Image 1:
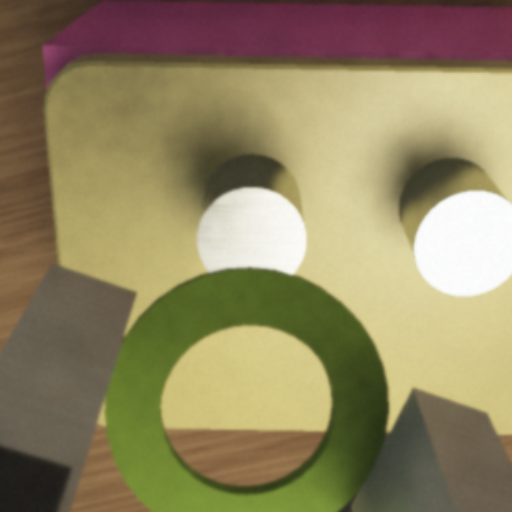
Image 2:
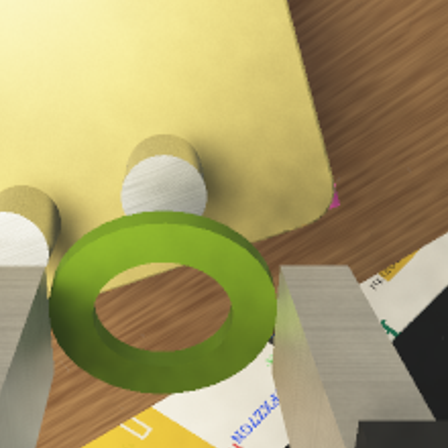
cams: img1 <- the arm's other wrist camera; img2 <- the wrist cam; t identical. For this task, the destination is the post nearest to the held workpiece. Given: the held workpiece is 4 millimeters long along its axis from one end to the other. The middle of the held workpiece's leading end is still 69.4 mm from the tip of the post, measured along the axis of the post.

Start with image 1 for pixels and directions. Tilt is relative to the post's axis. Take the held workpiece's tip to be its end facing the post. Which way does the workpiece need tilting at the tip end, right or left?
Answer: Right
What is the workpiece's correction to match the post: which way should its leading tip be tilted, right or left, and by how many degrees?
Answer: Right, 5 degrees
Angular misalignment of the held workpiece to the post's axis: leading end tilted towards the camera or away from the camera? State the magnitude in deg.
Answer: 15 degrees away
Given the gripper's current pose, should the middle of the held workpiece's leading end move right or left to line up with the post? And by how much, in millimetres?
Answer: 0.1 mm right
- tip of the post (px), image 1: (251, 241)
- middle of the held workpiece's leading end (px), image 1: (246, 405)
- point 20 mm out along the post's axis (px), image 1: (250, 276)
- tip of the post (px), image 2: (163, 197)
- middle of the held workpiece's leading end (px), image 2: (162, 303)
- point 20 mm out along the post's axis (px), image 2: (163, 220)
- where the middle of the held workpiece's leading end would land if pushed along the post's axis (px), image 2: (163, 196)
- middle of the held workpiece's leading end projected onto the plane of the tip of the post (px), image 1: (250, 242)
